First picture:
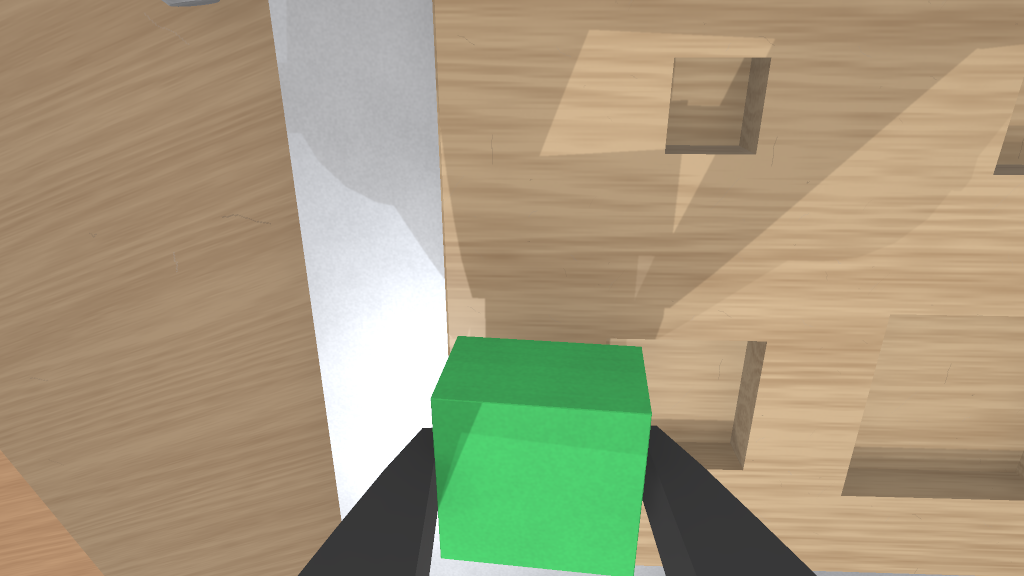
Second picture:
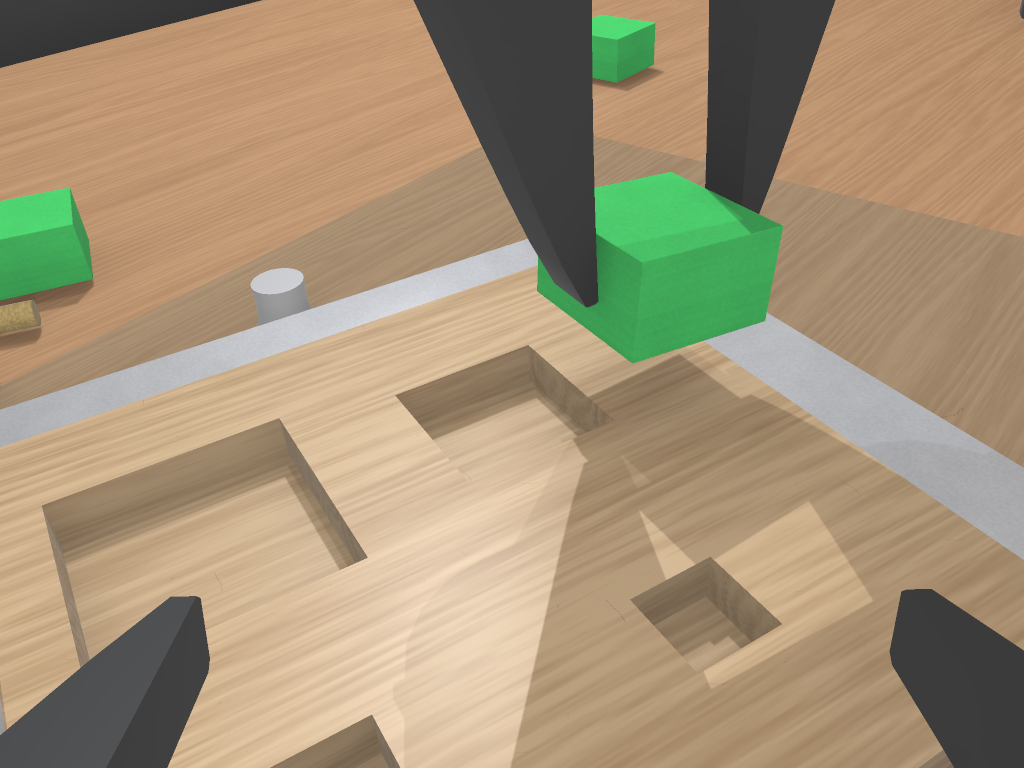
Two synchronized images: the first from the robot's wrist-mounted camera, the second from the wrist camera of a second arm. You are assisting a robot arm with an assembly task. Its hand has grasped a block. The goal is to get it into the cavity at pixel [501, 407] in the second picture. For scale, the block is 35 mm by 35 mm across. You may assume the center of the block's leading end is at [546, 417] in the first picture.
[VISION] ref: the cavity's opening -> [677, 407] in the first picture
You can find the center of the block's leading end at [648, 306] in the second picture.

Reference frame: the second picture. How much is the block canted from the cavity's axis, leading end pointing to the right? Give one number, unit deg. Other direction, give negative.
-4
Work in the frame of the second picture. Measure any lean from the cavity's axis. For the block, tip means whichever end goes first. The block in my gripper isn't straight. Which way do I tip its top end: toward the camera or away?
Toward the camera.
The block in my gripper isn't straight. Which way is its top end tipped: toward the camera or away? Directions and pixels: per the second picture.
Away from the camera.
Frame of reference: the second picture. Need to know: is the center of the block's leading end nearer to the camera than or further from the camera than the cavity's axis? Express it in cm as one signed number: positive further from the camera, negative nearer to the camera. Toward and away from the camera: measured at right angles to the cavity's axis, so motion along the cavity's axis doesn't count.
+0.9
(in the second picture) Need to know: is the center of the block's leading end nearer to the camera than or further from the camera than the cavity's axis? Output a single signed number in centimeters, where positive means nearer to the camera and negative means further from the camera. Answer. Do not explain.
-0.9
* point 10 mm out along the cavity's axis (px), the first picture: [687, 432]
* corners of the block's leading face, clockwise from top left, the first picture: [458, 335], [641, 346], [627, 492], [463, 478]
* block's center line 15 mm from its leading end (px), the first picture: [540, 466]
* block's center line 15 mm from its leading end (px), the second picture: [655, 242]
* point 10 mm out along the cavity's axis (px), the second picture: [499, 371]
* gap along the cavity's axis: 2.0 cm
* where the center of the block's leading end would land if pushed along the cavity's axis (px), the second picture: [644, 382]
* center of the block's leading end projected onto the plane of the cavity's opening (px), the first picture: [544, 365]
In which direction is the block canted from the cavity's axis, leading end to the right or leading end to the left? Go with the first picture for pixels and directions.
right
